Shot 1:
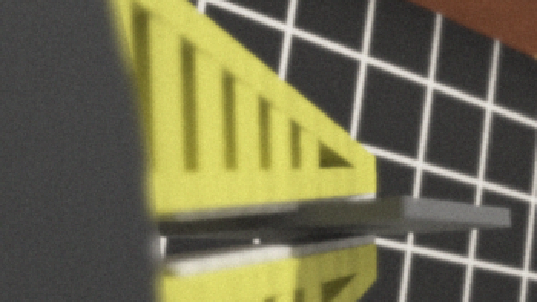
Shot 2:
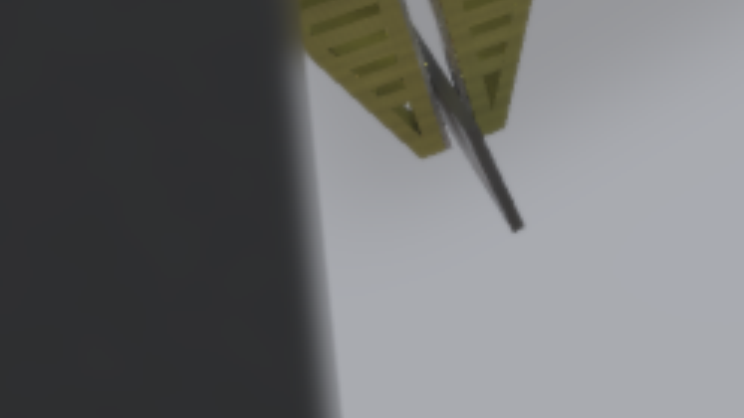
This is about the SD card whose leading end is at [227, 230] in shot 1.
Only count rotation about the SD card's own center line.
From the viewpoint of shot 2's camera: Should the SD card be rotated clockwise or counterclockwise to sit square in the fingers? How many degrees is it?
6° clockwise
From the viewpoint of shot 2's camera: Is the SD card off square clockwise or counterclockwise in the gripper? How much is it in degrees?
6° counterclockwise
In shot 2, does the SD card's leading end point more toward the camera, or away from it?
Toward
